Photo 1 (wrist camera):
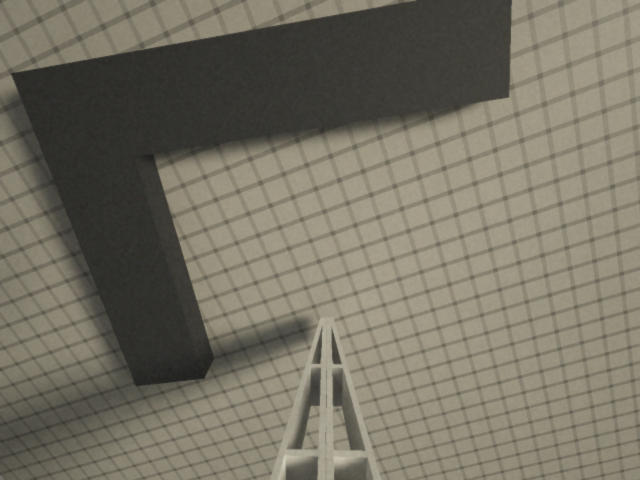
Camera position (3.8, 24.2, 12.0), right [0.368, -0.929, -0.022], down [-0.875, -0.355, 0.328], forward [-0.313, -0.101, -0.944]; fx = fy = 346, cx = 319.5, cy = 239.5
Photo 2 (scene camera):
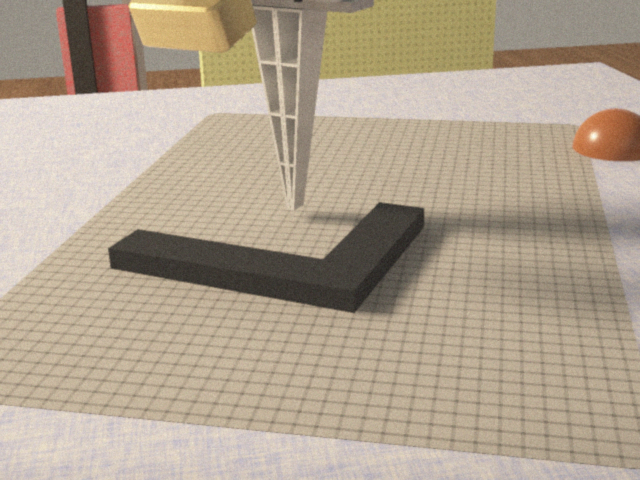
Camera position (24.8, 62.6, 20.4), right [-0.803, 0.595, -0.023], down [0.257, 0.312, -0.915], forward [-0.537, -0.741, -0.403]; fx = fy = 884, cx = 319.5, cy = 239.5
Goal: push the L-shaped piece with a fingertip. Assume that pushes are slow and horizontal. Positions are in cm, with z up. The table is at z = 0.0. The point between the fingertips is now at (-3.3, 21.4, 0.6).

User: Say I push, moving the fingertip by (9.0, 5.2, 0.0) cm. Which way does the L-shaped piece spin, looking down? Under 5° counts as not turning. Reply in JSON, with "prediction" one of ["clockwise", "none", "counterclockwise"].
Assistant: {"prediction": "counterclockwise"}

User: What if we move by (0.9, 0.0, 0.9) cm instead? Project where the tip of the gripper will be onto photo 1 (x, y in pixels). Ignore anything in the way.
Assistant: (336, 323)

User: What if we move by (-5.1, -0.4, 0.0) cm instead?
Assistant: (290, 427)
